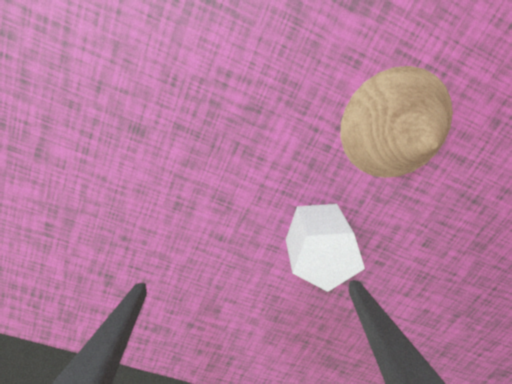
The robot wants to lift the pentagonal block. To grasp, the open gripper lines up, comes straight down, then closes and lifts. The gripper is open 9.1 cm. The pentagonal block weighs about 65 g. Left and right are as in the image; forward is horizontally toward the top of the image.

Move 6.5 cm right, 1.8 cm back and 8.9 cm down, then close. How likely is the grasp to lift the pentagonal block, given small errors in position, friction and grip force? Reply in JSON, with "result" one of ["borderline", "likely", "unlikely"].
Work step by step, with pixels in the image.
Open fingertips: [274, 224] and [399, 223]
Their height above the table: 2.2 cm
Way in: clear.
The fingers overlap it by 2.2 cm from their tips.
Width at the pads: 3.4 cm
Once gripped, the pads press on it about 20° from head-on.
Weight: about 65 g
Center of mass: [322, 243], 1.8 cm horizontally from the middle of where it's gripped
The pads can hold that.
Answer: {"result": "likely"}

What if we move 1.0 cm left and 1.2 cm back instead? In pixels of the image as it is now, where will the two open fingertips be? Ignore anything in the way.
[128, 310] and [324, 307]

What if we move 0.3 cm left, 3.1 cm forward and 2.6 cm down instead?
[146, 200] and [334, 199]

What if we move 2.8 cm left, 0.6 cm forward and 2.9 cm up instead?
[41, 331] and [297, 327]

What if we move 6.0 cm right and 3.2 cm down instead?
[275, 246] and [441, 244]

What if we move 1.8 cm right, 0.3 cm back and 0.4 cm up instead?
[186, 299] and [390, 297]

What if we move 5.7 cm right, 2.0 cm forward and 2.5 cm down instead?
[271, 221] and [452, 220]

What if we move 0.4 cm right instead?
[155, 288] and [357, 285]

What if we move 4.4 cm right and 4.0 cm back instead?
[245, 350] and [425, 347]
